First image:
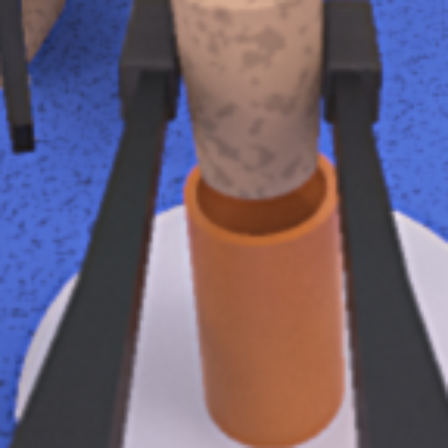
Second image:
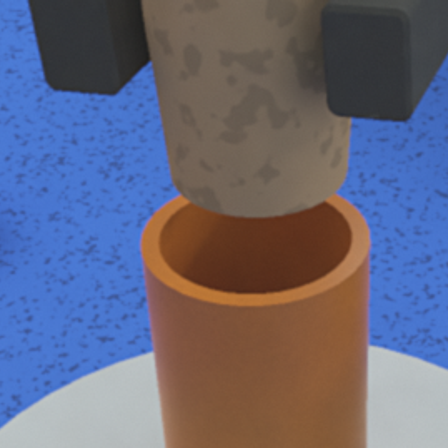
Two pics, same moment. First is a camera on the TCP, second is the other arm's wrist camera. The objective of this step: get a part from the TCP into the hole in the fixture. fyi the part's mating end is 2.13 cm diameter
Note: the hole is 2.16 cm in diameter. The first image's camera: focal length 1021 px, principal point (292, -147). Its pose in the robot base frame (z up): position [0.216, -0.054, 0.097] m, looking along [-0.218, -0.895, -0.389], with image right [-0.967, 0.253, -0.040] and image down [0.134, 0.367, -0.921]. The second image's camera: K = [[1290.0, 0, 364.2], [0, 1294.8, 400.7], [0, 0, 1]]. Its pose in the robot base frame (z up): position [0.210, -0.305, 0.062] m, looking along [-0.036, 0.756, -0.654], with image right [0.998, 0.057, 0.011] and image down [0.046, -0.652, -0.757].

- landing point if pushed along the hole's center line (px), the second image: (262, 229)
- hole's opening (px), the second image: (255, 237)
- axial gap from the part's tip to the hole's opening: 7.7 mm
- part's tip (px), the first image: (258, 156)
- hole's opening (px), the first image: (261, 187)
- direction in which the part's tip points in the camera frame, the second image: [-0.01, 0.76, 0.66]
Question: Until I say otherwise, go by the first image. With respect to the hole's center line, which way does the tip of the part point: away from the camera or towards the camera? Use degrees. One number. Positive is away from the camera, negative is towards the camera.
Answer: 0
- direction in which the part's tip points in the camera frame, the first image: [0.04, 0.92, 0.39]
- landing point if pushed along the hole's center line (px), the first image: (261, 195)
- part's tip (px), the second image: (259, 168)
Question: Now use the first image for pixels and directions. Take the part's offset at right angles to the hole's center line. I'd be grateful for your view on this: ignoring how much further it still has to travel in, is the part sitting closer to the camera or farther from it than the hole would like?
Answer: closer
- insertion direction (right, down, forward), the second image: [-0.01, 0.76, 0.65]
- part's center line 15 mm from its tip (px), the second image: (253, 38)
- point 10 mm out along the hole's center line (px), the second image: (251, 158)
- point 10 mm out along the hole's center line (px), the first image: (258, 137)
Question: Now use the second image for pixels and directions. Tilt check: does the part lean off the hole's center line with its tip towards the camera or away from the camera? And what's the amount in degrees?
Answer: 0 deg
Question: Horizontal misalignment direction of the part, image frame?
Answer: right
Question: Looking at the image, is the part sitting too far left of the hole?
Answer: No
